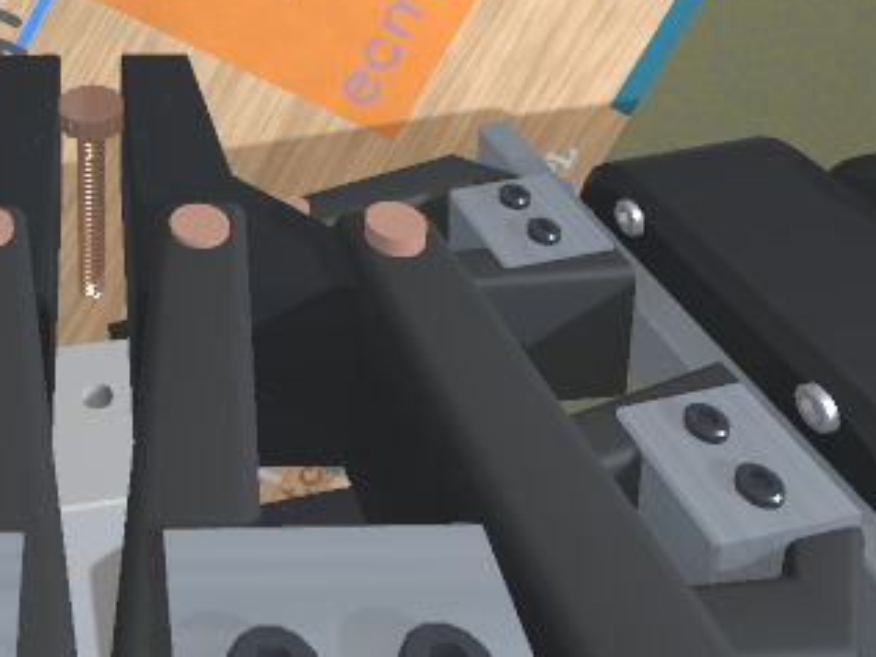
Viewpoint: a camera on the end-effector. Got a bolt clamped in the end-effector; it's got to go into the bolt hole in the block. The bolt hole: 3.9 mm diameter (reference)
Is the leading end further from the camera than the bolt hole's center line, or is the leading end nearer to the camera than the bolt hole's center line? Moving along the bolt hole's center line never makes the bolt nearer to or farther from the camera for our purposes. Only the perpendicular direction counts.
Nearer
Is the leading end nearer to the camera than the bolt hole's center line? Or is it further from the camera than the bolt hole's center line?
Nearer
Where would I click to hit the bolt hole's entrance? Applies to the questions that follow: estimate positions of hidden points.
(97, 396)
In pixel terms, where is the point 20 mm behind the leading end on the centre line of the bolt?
(91, 126)
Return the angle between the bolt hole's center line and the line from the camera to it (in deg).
44.3°
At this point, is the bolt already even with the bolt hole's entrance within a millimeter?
No
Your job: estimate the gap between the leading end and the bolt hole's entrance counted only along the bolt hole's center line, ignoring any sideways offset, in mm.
25 mm
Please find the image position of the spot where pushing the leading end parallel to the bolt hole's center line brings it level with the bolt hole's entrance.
(93, 468)
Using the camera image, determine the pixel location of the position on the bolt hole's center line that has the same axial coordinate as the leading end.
(96, 226)
